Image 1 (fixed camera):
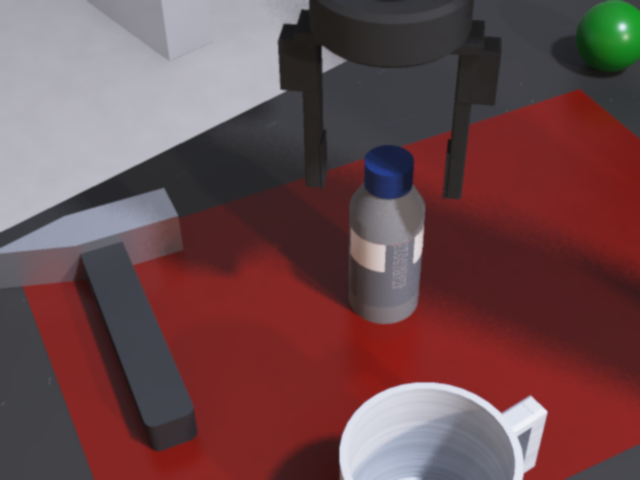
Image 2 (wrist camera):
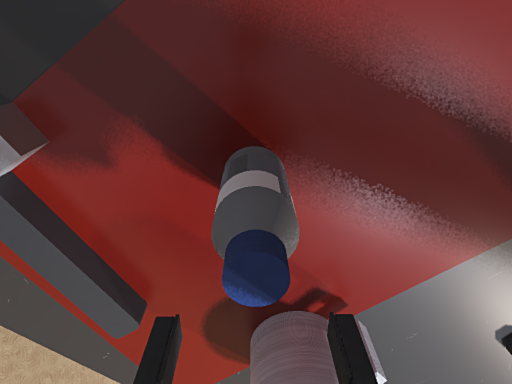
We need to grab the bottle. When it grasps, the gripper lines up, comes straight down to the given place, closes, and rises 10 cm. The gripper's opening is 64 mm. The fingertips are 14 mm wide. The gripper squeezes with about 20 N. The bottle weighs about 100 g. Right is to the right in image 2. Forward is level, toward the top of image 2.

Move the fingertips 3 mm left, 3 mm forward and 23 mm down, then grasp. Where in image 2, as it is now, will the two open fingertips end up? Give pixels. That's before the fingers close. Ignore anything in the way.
(183, 285) and (312, 283)

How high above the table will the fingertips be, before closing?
90 mm

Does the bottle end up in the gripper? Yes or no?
No

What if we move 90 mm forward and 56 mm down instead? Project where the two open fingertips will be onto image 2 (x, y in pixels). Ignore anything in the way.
(185, 93) and (320, 92)

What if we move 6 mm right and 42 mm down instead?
(207, 264) and (323, 263)
